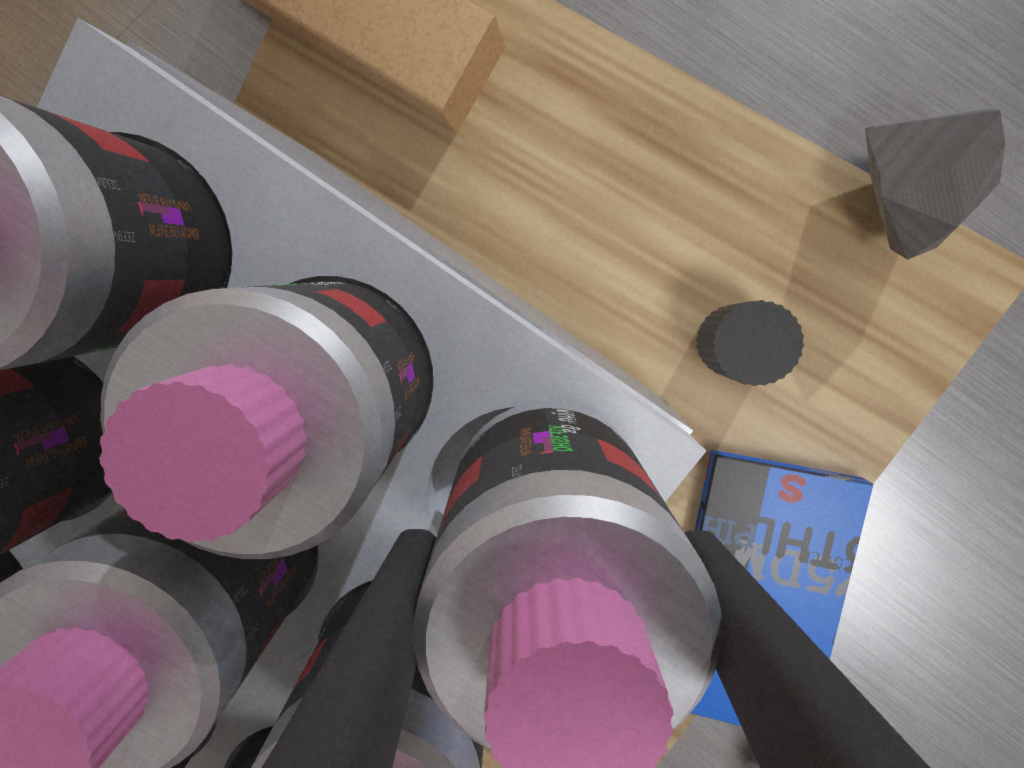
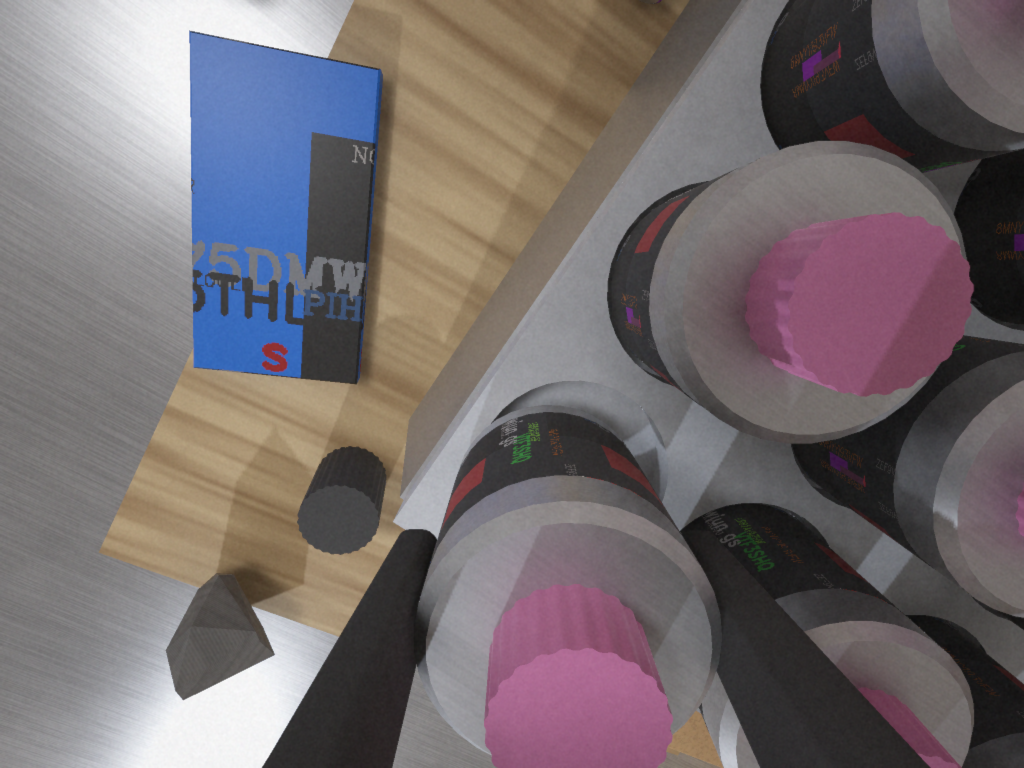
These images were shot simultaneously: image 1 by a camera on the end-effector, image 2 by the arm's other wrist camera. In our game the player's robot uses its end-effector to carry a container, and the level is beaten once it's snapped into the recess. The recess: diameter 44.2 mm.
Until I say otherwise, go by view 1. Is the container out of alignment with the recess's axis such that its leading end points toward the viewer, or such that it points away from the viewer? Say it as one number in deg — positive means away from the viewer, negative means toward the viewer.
0

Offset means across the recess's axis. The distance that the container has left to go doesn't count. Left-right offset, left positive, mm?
-5.9 mm

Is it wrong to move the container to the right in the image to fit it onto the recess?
Yes

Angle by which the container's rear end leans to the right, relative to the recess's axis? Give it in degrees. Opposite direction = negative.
0

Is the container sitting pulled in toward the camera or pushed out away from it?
Pulled in toward the camera, 3.0 mm.

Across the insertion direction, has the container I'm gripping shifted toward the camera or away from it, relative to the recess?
It has shifted toward the camera.

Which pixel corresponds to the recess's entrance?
(522, 498)

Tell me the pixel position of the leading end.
(547, 487)

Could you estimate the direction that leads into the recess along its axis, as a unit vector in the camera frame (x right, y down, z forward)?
[0.01, -0.21, 0.98]

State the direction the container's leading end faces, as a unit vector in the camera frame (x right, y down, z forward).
[0.01, -0.21, 0.98]

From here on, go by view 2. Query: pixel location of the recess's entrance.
(571, 474)

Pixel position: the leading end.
(547, 490)

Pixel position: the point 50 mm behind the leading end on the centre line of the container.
(565, 634)

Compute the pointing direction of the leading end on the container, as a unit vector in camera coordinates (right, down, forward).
[0.01, -0.21, 0.98]

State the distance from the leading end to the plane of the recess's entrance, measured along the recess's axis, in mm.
1.3 mm

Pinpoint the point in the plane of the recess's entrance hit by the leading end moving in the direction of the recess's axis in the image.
(546, 488)

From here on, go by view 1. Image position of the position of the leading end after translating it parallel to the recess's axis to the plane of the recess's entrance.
(546, 485)
